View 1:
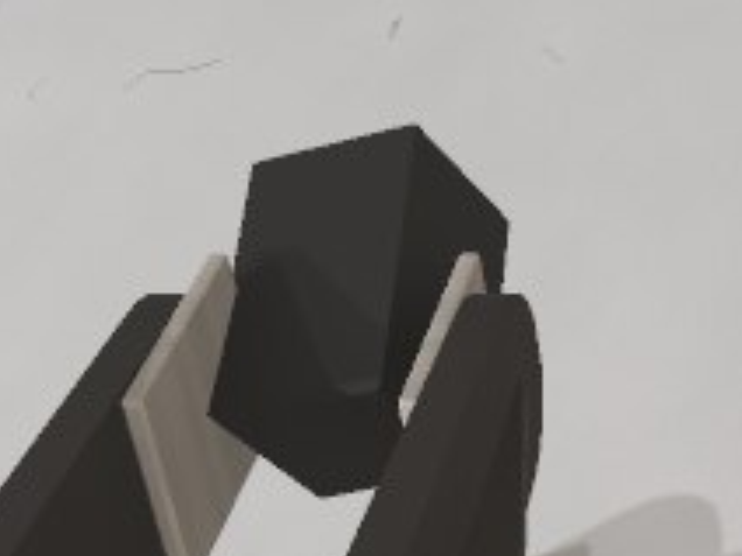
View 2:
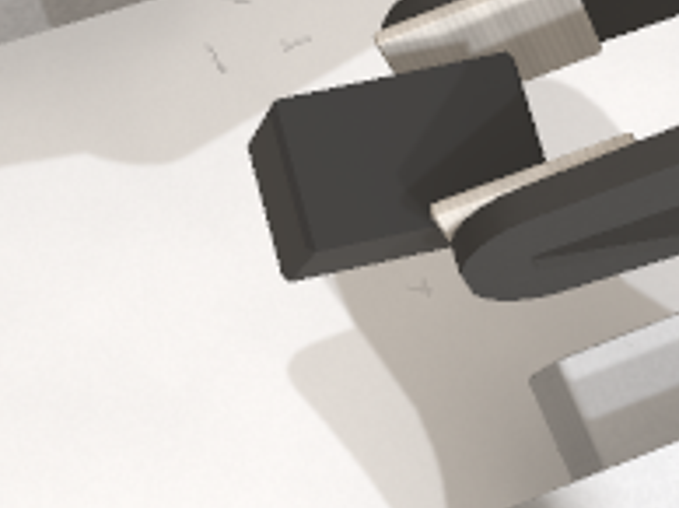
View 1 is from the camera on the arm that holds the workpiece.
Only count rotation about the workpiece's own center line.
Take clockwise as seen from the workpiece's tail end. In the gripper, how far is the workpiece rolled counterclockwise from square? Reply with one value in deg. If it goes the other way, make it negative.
17
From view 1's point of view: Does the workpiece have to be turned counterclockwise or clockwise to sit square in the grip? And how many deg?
Clockwise, 17°
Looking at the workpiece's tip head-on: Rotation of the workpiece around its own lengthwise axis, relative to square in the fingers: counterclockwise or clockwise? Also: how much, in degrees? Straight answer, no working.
Clockwise, 17°
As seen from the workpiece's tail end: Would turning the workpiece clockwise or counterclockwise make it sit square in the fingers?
Clockwise
